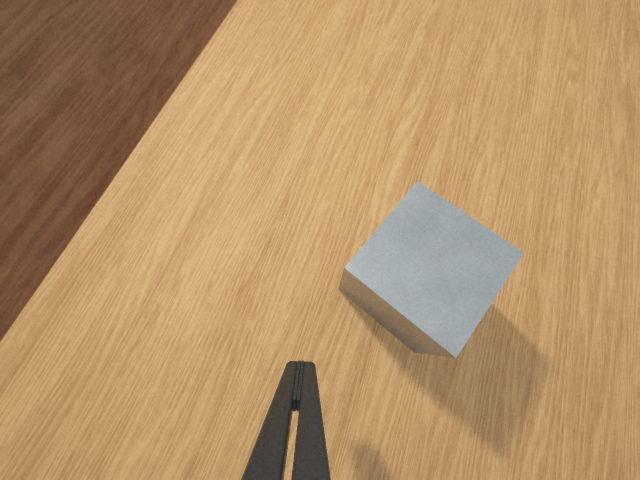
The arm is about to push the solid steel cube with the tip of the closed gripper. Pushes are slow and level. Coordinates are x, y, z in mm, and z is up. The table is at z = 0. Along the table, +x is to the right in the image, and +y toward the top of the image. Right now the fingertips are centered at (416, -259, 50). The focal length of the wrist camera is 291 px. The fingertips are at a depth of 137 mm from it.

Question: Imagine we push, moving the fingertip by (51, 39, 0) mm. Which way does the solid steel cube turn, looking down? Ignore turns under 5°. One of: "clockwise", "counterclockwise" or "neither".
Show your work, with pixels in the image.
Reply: The push goes from (301, 365) to (401, 283).
In the image, it goes mostly right.
The center of mass is at (415, 274). Projected to the push's height, it's at (426, 266).
The push's line passes through the center of mass.
Pushing right, through the center of mass, slides it with almost no turn.
Answer: neither

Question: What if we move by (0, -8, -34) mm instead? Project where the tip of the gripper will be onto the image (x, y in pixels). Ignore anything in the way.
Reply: (305, 376)

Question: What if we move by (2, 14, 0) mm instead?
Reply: (305, 335)
